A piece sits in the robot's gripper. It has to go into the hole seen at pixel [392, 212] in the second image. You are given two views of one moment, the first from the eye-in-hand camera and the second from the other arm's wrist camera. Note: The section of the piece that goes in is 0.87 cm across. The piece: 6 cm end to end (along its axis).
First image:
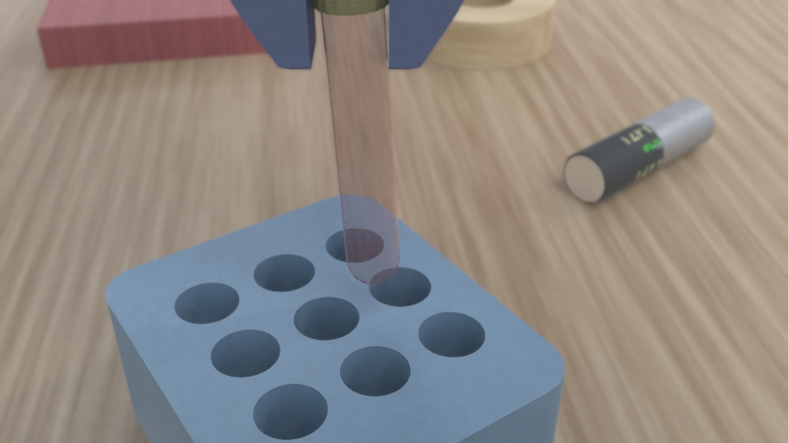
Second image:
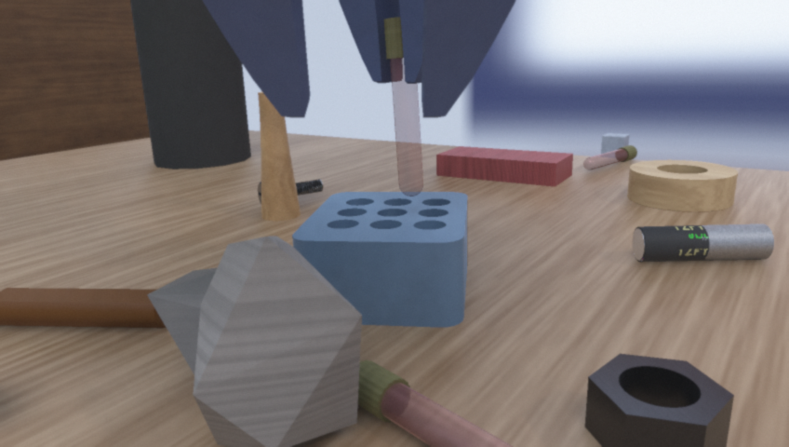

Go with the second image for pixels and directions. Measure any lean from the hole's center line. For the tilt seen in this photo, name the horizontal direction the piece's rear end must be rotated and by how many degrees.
Right, 2.2°

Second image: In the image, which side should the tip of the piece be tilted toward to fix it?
Left

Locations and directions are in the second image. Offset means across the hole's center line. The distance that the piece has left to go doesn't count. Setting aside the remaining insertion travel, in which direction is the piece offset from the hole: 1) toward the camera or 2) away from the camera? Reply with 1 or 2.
1

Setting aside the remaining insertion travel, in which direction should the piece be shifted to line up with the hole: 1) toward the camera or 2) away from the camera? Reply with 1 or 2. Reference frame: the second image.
2

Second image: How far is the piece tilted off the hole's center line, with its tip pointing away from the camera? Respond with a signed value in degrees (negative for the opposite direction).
-2.0

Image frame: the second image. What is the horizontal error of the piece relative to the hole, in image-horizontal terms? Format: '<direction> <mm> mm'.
right 7.3 mm

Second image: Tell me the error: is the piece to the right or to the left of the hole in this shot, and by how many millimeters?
To the right, 7.3 millimeters

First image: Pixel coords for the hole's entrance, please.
(326, 317)

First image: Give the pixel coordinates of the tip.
(374, 278)

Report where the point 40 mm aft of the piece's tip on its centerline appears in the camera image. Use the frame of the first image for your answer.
(356, 53)

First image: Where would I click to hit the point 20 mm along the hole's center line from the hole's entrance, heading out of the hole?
(320, 220)

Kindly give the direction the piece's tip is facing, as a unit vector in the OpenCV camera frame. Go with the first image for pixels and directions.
[0.05, 0.82, 0.57]

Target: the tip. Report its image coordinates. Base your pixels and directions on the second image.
(411, 195)

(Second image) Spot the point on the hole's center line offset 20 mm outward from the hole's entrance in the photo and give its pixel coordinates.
(390, 158)

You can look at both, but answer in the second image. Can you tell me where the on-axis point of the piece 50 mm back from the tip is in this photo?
(402, 50)

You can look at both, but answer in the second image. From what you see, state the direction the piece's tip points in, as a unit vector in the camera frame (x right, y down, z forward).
[0.07, 0.96, 0.25]

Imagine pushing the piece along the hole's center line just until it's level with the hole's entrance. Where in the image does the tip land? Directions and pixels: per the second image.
(412, 215)

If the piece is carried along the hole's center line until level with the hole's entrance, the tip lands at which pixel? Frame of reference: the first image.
(375, 311)
